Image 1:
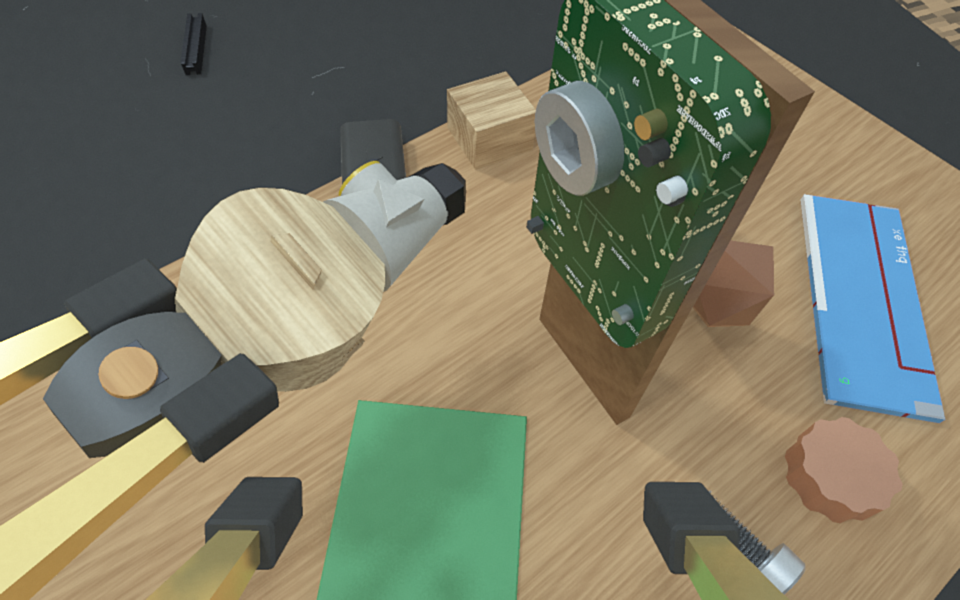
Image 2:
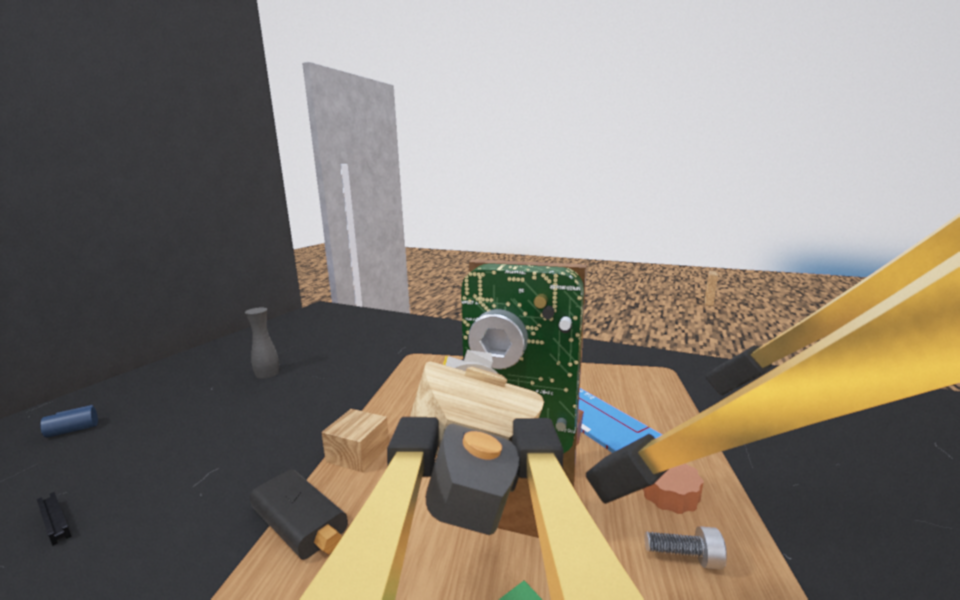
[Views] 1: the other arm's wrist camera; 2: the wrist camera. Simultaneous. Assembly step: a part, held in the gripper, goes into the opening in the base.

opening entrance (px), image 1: [563, 145]
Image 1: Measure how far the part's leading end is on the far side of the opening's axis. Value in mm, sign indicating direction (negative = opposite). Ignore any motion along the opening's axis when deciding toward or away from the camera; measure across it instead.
-1.9
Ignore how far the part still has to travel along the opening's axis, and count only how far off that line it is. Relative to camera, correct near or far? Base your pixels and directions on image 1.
Far
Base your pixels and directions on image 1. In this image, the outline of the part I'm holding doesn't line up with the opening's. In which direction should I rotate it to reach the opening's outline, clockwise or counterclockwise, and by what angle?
Counterclockwise, 17°.
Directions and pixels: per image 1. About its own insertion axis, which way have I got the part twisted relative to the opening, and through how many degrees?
Clockwise, through 17 degrees.
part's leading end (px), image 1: [456, 182]
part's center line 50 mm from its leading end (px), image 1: [274, 297]
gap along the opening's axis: 29.6 mm
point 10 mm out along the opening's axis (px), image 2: [489, 351]
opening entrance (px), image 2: [495, 342]
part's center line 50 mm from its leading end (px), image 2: [473, 419]
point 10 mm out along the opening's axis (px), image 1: [528, 159]
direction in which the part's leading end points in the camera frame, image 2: [0.00, -0.14, 0.99]
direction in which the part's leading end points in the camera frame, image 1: [0.65, -0.52, 0.55]
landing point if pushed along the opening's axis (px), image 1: [564, 137]
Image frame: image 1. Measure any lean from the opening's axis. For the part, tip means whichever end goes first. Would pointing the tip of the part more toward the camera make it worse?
No
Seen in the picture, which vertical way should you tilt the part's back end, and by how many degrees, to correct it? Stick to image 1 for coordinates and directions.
Up, 8°
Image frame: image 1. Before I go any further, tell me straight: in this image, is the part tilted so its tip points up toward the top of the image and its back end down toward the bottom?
Yes
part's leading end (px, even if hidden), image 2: [474, 365]
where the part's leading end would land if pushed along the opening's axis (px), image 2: [495, 337]
